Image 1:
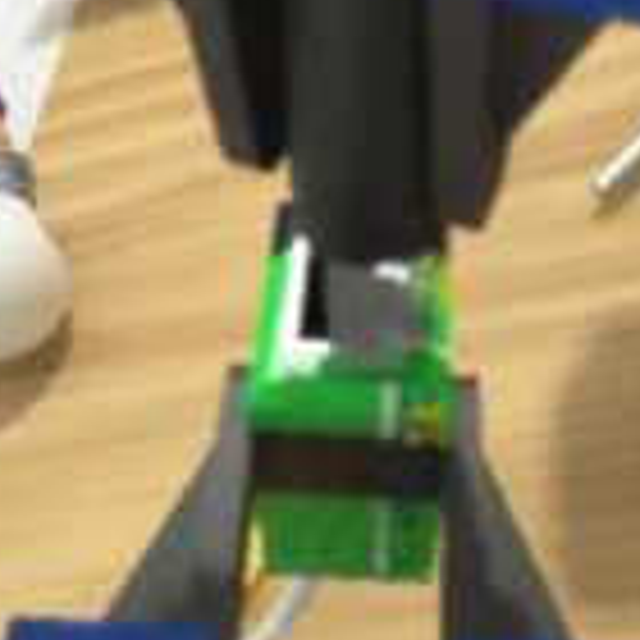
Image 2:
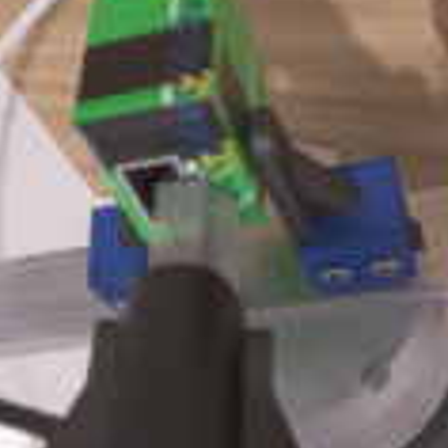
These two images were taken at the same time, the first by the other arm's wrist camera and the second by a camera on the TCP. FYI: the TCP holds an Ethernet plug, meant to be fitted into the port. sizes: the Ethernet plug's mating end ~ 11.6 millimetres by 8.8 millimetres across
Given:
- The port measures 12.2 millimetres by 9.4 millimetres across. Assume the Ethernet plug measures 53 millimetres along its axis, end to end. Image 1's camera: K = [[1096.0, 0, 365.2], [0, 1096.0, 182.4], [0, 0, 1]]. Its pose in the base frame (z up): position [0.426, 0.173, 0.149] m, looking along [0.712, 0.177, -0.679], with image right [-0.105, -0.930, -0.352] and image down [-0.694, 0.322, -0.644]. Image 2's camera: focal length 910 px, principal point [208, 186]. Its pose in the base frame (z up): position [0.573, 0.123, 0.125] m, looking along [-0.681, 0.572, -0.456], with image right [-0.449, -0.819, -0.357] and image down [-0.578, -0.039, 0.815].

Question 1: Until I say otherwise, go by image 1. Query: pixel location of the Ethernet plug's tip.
[370, 321]
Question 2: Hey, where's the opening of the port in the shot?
[336, 293]
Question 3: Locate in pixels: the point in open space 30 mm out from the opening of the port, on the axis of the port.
[334, 36]
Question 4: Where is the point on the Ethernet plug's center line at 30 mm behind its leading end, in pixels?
[375, 50]
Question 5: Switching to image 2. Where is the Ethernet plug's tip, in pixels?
[195, 207]
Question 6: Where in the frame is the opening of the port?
[162, 193]
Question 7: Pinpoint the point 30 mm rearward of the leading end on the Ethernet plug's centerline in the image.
[177, 411]
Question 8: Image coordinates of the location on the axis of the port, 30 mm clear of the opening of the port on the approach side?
[145, 403]
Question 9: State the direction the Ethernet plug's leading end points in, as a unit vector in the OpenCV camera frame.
[0.05, -0.74, 0.67]
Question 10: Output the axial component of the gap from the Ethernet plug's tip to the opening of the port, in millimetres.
0 mm
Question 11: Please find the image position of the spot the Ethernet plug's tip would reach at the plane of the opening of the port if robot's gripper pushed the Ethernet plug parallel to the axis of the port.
[195, 205]
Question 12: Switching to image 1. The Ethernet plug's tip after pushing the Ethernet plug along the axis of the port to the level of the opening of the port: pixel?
[370, 324]
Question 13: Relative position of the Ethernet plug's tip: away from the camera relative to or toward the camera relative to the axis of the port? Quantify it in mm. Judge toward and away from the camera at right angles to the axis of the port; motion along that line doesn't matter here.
toward, 4 mm
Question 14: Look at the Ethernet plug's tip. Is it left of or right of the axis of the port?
right
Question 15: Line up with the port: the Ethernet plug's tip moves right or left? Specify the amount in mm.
left, 3 mm
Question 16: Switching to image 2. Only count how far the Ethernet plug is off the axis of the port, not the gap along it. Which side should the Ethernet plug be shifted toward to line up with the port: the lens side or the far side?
the lens side
